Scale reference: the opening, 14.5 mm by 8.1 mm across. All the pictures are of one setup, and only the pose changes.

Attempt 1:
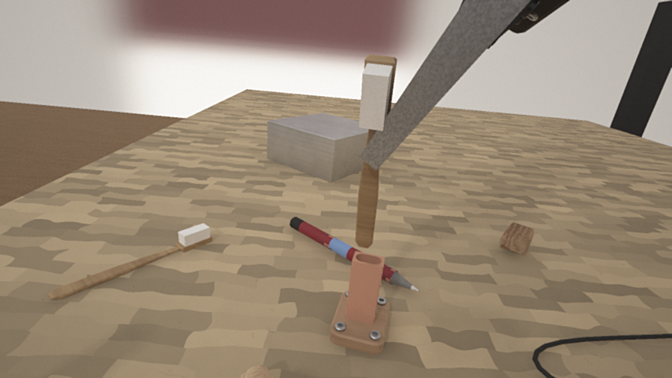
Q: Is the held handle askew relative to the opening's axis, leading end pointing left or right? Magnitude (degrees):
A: 1° right

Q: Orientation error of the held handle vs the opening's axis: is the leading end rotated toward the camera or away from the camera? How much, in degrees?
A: 20° away
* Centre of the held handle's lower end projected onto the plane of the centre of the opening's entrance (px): (362, 255)
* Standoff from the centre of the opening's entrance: 5.8 mm

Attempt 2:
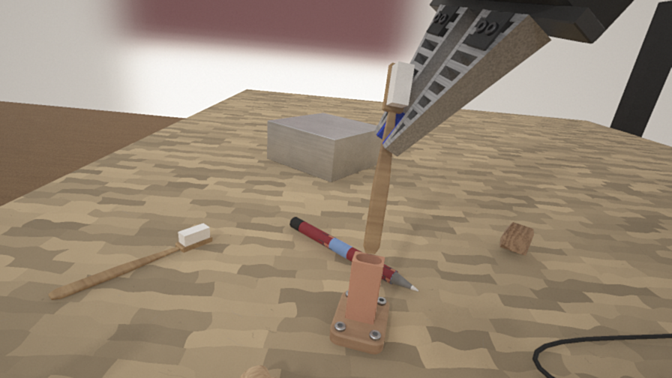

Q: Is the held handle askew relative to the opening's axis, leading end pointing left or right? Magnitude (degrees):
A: 0°

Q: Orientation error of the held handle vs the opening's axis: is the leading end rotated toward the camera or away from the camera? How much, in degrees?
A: 19° toward
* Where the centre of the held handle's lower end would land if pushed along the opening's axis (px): (370, 254)
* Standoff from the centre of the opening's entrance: 0.7 mm

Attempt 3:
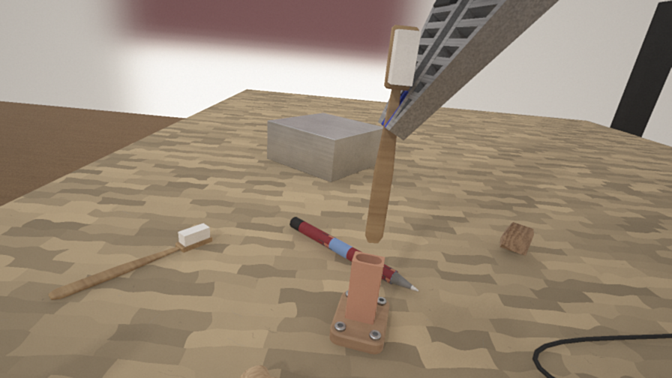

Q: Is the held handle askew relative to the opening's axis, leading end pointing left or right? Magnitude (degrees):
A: 0°

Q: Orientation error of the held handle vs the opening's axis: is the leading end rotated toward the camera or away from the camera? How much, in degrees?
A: 0°
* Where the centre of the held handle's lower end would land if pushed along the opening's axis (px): (370, 260)
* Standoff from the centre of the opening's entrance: 11.7 mm

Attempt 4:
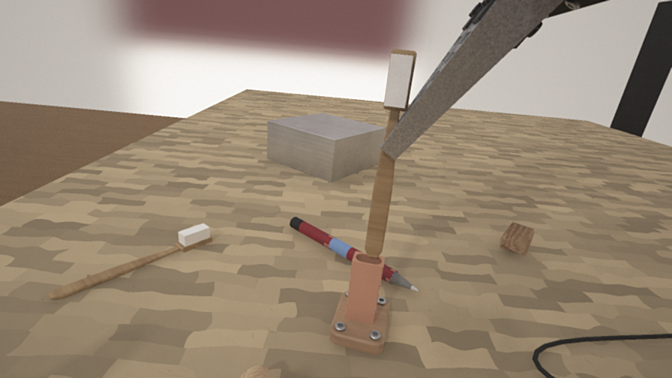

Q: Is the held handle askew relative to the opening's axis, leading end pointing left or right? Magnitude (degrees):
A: 0°

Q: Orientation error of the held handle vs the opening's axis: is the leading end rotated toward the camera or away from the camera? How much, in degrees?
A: 0°
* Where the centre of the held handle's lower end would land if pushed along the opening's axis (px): (371, 259)
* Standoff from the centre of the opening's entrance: 2.4 mm

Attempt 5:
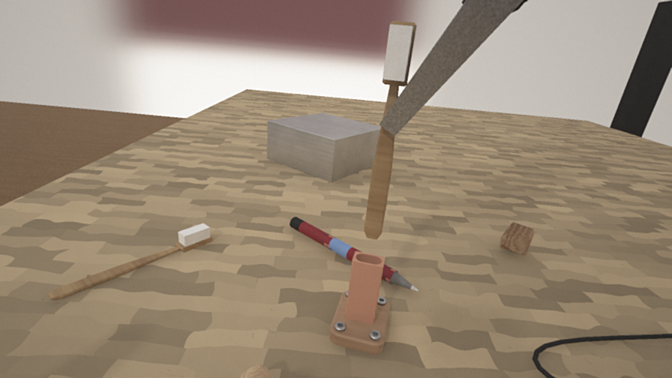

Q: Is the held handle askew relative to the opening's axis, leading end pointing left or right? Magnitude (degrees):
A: 0°

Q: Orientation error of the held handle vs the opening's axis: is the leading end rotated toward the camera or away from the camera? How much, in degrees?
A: 0°
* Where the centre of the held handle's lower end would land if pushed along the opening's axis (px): (368, 258)
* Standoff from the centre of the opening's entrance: 13.3 mm

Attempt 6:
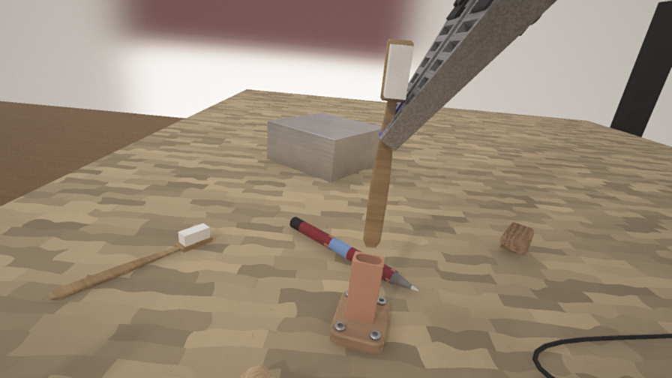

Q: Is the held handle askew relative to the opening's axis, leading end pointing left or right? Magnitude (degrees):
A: 0°

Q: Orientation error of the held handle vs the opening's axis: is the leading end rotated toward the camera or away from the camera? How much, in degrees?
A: 2° away
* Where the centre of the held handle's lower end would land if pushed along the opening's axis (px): (369, 256)
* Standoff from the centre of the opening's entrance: 6.3 mm

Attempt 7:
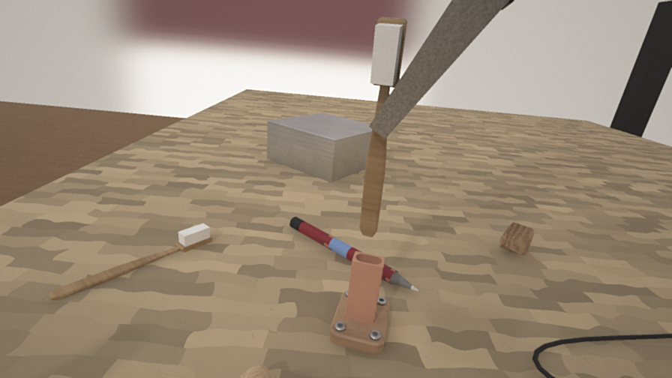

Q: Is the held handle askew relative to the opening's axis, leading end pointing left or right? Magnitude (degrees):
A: 1° right

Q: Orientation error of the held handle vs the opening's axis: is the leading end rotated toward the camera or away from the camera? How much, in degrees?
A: 8° away
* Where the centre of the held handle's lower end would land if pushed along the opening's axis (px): (364, 258)
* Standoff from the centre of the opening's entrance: 14.4 mm

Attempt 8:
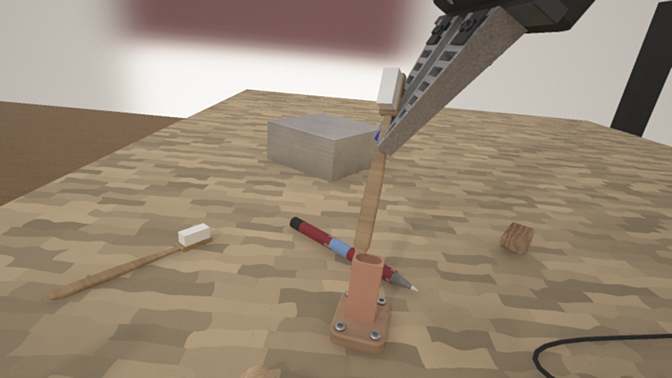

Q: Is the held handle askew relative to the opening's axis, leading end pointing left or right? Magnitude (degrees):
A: 4° left

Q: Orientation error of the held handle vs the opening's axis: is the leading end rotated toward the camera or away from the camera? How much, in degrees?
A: 29° toward
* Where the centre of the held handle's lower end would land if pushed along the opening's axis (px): (359, 256)
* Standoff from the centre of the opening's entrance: 2.8 mm
